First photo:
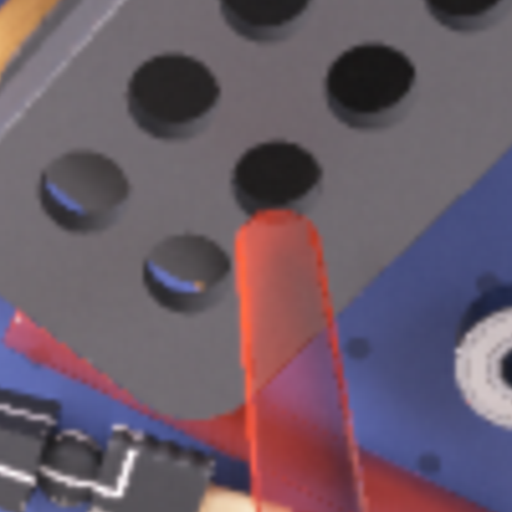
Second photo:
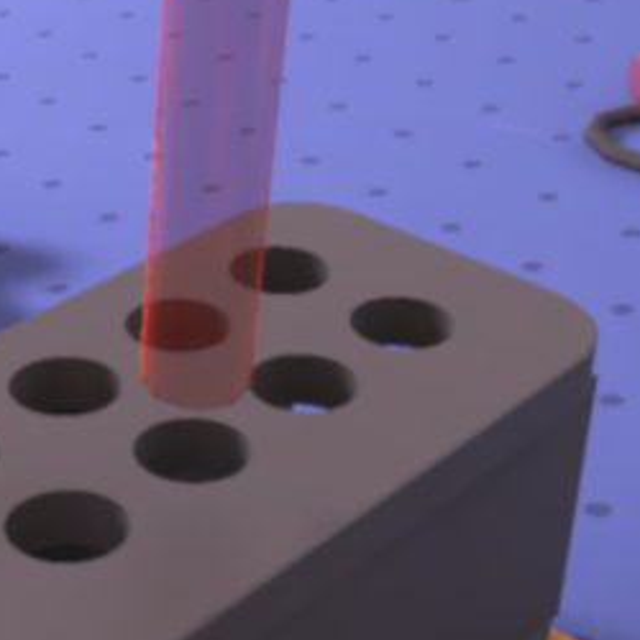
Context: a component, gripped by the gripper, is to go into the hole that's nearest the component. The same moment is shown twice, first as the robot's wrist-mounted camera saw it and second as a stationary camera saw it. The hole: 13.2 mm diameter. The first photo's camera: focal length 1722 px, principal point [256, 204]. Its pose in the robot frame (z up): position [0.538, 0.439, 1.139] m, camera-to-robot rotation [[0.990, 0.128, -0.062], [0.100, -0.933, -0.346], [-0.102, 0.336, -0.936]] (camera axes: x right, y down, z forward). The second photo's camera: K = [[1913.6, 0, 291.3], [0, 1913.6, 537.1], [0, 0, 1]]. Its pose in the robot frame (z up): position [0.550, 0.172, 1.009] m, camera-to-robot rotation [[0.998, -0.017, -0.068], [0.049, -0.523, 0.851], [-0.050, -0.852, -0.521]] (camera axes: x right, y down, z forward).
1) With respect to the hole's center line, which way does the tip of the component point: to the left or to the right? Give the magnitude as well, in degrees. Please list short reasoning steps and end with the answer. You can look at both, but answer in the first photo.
Tip at [277, 244]
50 mm back along its center line: [302, 441]
If it were straight, that would be at [279, 440]
The difference has a component of 22.6 px to the right
At about 8.95 px/mm, that's 22.6 / 8.95 = 2.5 mm
Its rear end leans asin(2.5 / 50) = 3° that way, so its tip points to the left
Answer: 3° left

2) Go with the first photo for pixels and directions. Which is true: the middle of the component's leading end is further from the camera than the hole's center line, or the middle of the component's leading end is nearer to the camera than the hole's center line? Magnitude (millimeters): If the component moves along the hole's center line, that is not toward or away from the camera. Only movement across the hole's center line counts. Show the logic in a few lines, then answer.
The first photo: tip at [277, 244], hole at [277, 183]
The second photo: tip at [195, 383], hole at [192, 449]
Let g be the gap along the axis, d the offset away from the first photo's camera, and s the offset to the right in the first photo
s ≈ 0.0 mm
In the first photo it looks 8.4 mm out along the axis: 0.4 g + 0.91 d = 8.4
In the second photo it looks 7.0 mm out along the axis: 0.83 g - 0.55 d + 0.02 s = 7.0
Solving: g = 11.3 mm, d = 4.3 mm
Answer: 4.3 mm further
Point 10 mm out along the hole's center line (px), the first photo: [277, 212]
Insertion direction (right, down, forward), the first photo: [0.01, -0.42, 0.91]
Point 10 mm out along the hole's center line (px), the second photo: [194, 372]
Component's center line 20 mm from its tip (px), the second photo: [208, 212]
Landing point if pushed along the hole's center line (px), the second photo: [193, 471]
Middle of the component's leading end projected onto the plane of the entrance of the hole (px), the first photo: [277, 210]
